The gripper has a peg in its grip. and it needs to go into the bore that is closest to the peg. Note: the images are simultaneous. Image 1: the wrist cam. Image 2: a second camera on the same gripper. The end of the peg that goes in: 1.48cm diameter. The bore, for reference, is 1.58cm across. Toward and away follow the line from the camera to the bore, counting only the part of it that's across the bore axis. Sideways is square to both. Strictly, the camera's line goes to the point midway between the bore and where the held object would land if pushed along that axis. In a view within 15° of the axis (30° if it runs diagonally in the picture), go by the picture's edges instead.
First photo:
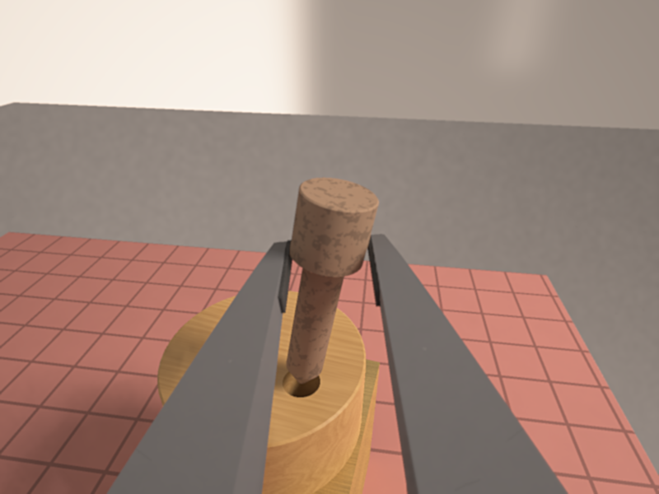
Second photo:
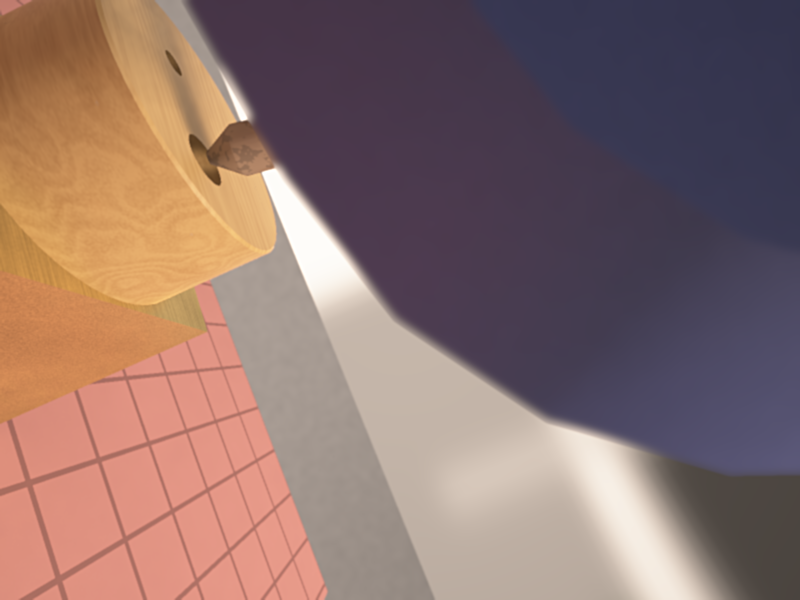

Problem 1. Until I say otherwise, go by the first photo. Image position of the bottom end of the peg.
[301, 379]
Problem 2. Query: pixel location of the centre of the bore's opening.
[301, 381]
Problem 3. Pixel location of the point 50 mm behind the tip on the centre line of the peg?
[321, 281]
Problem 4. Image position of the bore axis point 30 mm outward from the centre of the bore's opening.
[299, 327]
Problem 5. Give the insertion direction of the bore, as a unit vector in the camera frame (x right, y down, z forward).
[-0.01, 0.85, 0.53]
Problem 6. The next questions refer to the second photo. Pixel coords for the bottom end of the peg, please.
[209, 158]
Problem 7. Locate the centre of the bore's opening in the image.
[205, 160]
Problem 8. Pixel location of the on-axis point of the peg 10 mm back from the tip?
[242, 149]
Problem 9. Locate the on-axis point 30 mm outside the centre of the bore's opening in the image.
[299, 116]
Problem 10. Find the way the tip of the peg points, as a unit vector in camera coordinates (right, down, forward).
[-0.97, 0.24, 0.03]
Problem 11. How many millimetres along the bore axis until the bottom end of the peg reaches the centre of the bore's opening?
1 mm
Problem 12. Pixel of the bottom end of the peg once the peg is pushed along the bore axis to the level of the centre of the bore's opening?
[205, 160]
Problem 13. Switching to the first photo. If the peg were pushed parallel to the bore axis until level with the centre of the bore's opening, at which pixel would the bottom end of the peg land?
[301, 382]
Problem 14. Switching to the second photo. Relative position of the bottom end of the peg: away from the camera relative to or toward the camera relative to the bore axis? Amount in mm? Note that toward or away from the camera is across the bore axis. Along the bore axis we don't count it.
0 mm
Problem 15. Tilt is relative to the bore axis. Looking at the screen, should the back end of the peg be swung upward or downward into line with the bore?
upward
